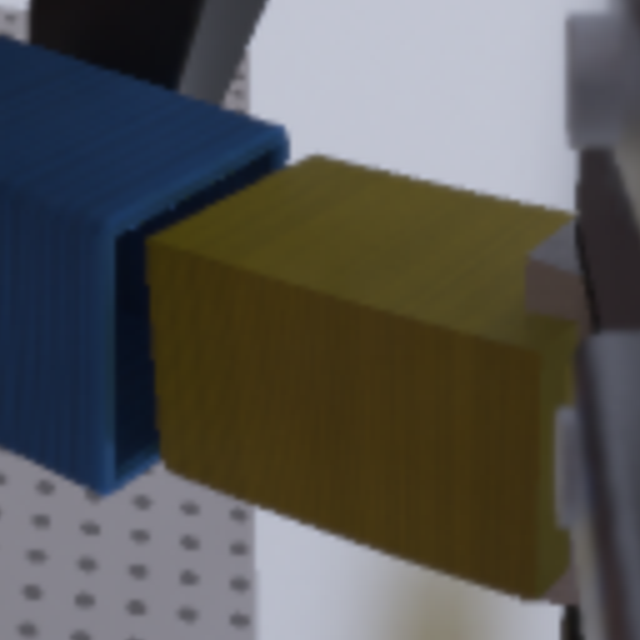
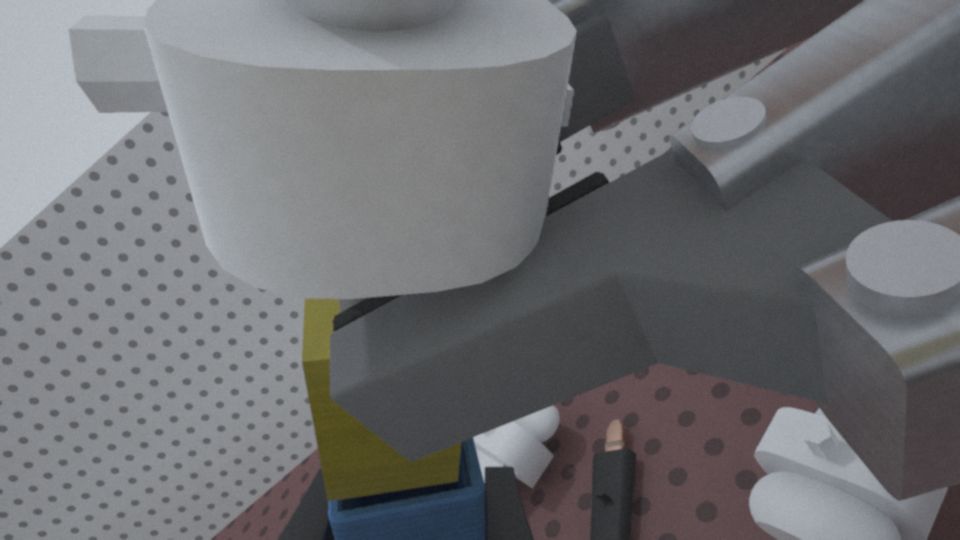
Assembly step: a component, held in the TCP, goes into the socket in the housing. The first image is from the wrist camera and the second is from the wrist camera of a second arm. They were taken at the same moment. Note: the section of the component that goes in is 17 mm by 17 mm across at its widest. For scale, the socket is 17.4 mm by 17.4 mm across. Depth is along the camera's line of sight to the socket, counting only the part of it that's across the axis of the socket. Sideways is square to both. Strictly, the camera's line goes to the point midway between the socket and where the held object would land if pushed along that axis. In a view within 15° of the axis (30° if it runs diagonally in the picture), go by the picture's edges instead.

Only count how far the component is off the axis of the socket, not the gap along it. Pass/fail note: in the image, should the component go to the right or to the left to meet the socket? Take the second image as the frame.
To the right
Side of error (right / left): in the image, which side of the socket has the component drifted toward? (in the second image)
Left
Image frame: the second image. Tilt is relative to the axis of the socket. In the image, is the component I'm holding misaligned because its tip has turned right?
No
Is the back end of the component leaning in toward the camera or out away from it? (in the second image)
toward
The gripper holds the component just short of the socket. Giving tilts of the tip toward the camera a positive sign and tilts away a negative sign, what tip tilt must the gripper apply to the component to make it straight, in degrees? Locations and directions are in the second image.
+5°
